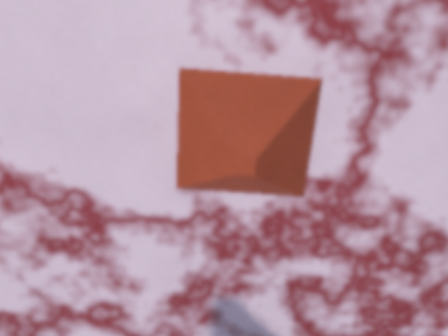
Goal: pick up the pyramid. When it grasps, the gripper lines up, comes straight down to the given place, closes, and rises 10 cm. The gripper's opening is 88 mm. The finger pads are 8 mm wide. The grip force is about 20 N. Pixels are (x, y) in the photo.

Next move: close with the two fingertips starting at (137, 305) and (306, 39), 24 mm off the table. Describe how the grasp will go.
The fingers miss it, and close on air.
